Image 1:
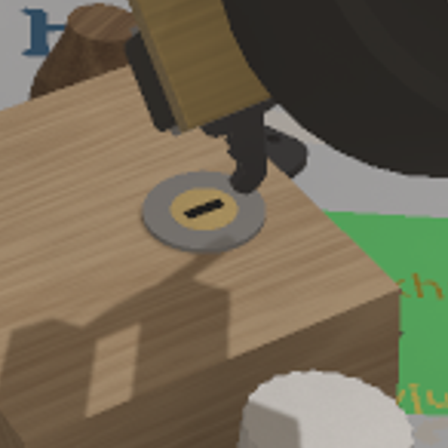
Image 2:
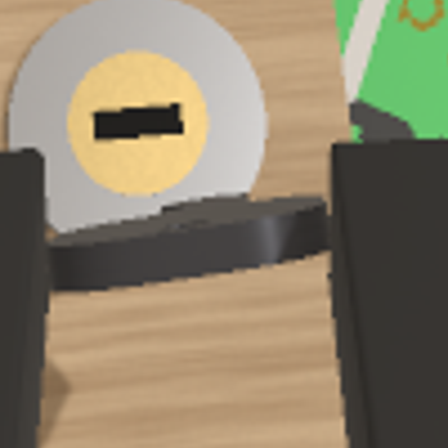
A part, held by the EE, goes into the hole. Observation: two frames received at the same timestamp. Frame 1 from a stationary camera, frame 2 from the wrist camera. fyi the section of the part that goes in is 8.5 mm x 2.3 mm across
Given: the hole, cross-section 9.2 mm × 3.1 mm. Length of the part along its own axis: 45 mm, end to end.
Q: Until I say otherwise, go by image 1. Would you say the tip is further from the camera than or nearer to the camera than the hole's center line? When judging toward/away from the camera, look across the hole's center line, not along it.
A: nearer
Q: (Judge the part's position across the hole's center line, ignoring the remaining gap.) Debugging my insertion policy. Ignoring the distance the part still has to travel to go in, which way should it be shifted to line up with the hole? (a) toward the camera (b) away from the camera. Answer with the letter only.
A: b
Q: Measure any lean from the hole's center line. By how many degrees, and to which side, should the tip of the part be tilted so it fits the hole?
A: 3° to the left
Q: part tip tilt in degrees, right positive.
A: 3
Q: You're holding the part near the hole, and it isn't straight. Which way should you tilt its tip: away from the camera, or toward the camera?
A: toward
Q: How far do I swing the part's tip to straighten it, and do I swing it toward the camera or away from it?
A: 14°, toward the camera
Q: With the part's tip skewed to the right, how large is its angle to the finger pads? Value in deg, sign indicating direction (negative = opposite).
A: 3
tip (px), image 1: (248, 188)
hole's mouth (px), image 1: (204, 209)
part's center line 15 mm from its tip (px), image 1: (245, 143)
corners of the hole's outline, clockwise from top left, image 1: (182, 212), (218, 198), (225, 206), (189, 219)
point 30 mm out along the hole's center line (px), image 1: (202, 95)
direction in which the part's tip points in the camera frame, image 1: [0.10, 0.75, 0.66]
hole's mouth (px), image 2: (138, 122)
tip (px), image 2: (207, 210)
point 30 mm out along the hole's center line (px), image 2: (167, 61)
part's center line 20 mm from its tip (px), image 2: (198, 227)
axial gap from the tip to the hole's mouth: 11 mm
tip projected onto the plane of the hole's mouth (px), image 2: (194, 224)
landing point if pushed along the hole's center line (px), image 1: (248, 228)
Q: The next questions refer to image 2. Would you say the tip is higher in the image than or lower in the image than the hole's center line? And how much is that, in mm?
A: 10 mm lower
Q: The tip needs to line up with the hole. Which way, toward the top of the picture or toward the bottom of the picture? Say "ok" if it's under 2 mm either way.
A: up
